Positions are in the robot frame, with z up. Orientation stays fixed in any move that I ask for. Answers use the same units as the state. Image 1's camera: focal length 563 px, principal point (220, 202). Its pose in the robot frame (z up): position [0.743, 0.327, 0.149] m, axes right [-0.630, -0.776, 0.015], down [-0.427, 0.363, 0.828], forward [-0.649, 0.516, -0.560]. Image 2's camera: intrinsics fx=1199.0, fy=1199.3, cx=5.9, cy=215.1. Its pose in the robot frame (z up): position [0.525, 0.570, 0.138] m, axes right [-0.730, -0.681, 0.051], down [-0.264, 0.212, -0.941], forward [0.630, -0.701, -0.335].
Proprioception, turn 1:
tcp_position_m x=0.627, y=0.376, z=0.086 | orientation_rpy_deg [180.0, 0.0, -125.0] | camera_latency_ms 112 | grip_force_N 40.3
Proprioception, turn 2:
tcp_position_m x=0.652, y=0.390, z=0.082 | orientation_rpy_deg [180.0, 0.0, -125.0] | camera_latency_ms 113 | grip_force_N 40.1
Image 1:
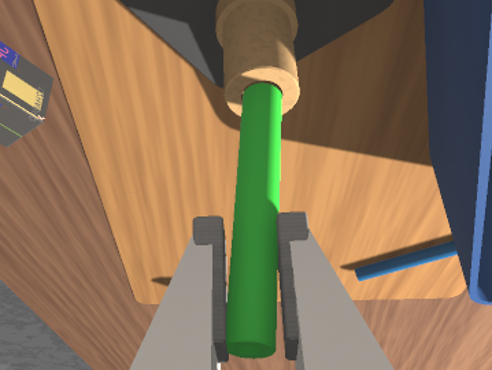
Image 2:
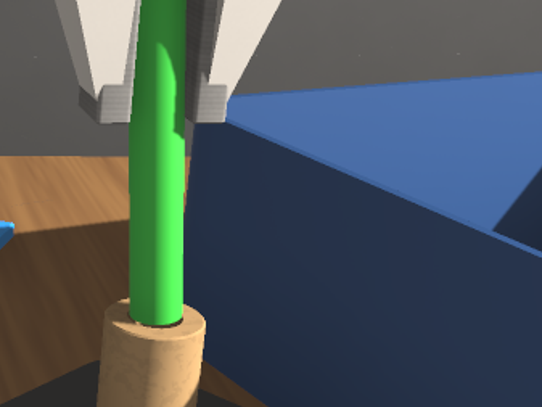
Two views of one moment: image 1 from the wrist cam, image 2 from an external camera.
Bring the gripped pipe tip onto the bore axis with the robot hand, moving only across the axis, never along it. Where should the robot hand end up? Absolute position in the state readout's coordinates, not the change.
x=0.652, y=0.390, z=0.082
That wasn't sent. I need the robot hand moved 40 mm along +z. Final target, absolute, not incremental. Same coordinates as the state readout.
x=0.652, y=0.390, z=0.122
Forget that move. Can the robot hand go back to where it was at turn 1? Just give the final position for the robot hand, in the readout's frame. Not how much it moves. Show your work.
Now at x=0.652, y=0.390, z=0.082
Move by x=-0.025, y=-0.014, z=0.004
x: 0.652 - 0.025 = 0.627
y: 0.390 - 0.014 = 0.376
z: 0.082 + 0.004 = 0.086
Final answer: x=0.627, y=0.376, z=0.086
